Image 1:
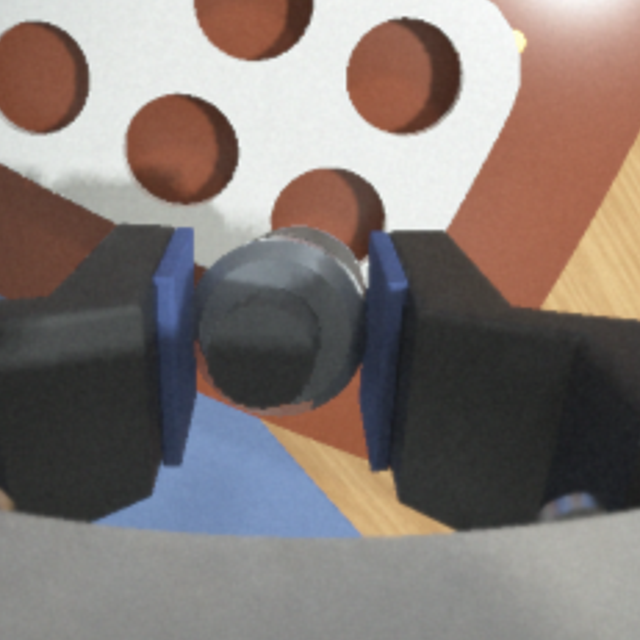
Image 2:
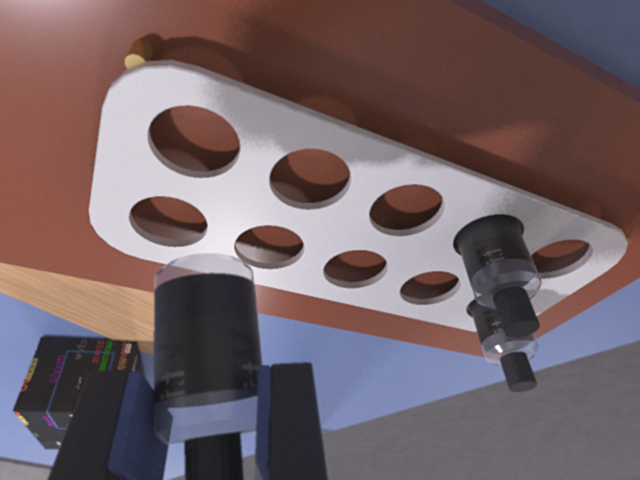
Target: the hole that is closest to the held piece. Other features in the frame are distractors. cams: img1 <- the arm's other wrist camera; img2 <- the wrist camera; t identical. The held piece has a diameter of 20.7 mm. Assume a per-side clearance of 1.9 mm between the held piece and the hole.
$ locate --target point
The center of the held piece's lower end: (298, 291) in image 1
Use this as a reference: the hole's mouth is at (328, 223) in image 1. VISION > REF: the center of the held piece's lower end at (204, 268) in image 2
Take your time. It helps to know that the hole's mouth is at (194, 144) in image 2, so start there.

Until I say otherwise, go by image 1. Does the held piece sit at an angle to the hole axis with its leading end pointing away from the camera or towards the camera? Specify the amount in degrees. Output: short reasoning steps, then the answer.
Leading end at (298, 291)
30 mm back along its center line: (277, 326)
If it were straight, that would be at (302, 392)
The difference has a component of 62.0 px towards the camera
At about 7.37 px/mm, that's 62.0 / 7.37 = 8.4 mm
Its back end leans asin(8.4 / 30) = 16° that way, so its leading end points away from the camera
Answer: Away, 16°
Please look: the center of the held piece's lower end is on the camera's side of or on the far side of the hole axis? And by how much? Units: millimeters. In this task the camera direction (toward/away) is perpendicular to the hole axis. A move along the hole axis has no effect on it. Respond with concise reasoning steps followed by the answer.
Image 1: leading end at (298, 291), hole at (328, 223)
Image 2: leading end at (204, 268), hole at (194, 144)
Let g be the gap along the axis, d the offset away from image 1's camera, and s the offset to the right in image 1
s ≈ -6.5 mm
In image 1 it looks 9.7 mm out along the axis: 0.32 g + 0.94 d + 0.06 s = 9.7
In image 2 it looks 25.3 mm out along the axis: 0.64 g - 0.68 d + 0.36 s = 25.3
Solving: g = 40.1 mm, d = -2.9 mm
Answer: Camera's side, 2.9 mm
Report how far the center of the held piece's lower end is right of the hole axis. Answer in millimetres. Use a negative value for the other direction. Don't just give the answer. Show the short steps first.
Leading end at (298, 291), hole at (328, 223)
Gap along the axis ≈ 40.2 mm
Pushed straight in, it lands at (295, 212)
Its miss has a component of 31.4 px left
Scale that way ≈ 4.81 px/mm
Offset = 31.4 / 4.81 = 6.5 mm
Answer: -6.5
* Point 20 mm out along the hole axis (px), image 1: (334, 258)
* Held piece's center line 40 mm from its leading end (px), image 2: (214, 473)
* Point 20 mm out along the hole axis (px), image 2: (184, 196)
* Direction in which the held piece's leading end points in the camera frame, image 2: [-0.15, -0.90, 0.40]
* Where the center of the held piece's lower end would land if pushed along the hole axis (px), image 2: (221, 150)
